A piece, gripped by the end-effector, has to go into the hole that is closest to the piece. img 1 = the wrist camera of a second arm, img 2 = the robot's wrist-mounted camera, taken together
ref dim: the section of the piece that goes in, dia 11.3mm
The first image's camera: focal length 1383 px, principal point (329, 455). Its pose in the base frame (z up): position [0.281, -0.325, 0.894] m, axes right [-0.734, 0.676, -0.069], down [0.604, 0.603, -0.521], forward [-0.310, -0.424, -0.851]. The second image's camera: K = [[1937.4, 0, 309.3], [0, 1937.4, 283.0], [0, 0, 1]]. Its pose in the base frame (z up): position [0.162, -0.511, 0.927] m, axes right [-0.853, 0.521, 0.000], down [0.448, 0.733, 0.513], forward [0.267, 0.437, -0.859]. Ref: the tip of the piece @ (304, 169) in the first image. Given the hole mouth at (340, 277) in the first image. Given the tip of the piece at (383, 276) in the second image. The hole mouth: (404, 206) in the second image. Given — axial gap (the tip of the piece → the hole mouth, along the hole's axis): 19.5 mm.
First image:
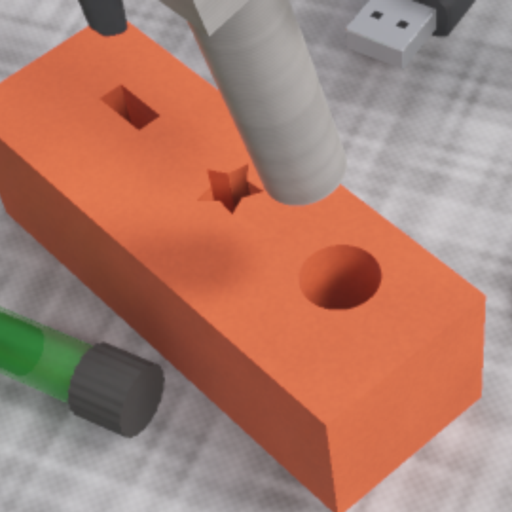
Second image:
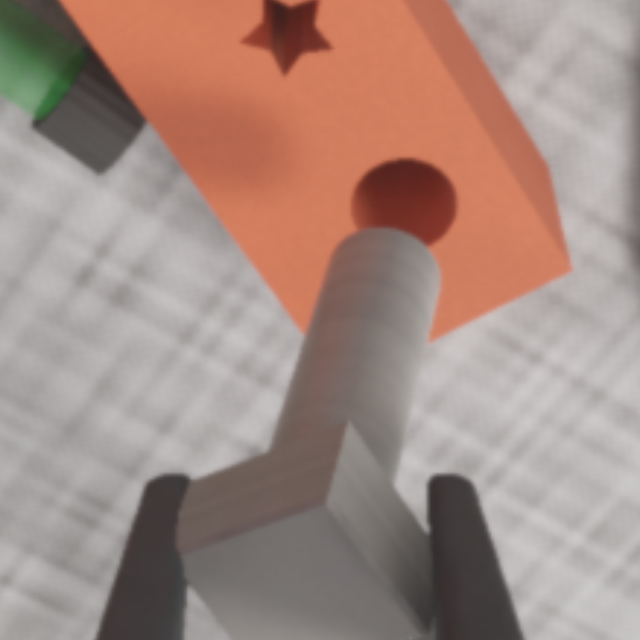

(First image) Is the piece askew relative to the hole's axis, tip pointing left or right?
right

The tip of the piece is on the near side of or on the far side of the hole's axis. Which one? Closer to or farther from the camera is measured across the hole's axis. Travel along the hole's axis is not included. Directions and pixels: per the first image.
far side

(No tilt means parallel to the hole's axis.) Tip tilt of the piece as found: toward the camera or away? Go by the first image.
As found, the tip is tilted 4° away from the camera.

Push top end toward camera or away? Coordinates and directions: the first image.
away

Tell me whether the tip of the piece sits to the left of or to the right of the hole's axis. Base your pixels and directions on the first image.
left

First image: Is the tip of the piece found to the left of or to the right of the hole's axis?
left
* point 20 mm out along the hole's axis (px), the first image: (330, 177)
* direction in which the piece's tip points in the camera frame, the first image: [0.23, 0.43, 0.87]
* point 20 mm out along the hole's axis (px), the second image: (412, 302)
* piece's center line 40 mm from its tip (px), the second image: (310, 544)
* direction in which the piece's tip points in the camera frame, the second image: [0.18, -0.55, 0.81]
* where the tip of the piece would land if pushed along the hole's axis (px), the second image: (377, 183)
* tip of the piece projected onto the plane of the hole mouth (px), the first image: (315, 266)

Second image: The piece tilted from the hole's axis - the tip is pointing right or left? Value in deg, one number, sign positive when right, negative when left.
11

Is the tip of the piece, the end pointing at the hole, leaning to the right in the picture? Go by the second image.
Yes

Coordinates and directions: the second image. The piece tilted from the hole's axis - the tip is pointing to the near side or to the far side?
near side

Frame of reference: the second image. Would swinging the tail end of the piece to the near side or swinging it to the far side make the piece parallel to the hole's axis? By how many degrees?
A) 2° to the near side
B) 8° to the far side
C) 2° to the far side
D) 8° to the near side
A
